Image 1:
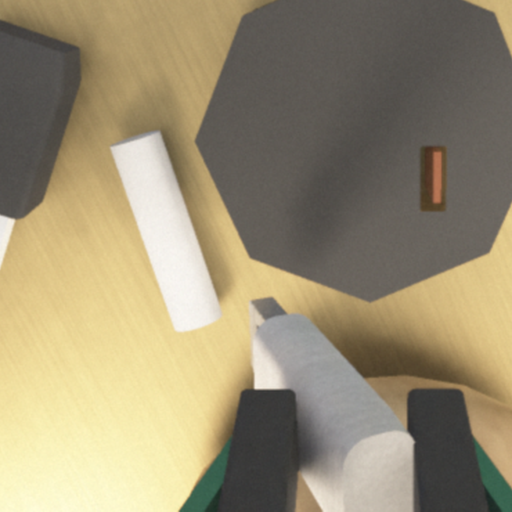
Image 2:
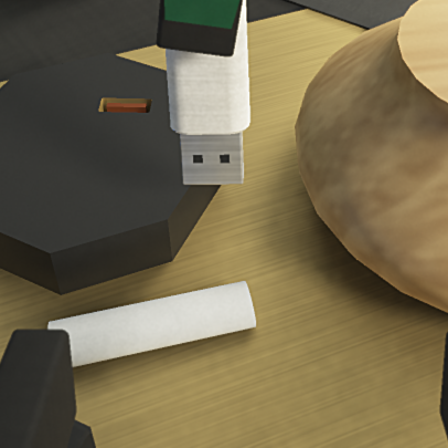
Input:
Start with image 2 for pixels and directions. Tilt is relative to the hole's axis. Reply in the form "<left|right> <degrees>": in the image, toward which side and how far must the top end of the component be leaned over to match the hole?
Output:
left 2
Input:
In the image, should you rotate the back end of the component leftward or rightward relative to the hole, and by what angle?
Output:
Leftward, 2°
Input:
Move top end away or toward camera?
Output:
toward
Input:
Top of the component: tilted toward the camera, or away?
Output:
Away
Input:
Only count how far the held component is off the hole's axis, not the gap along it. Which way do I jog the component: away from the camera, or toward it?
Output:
away
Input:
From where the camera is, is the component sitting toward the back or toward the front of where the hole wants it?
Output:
front
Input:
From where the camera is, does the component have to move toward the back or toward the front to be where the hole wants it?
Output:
back
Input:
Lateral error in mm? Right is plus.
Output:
17.4 mm
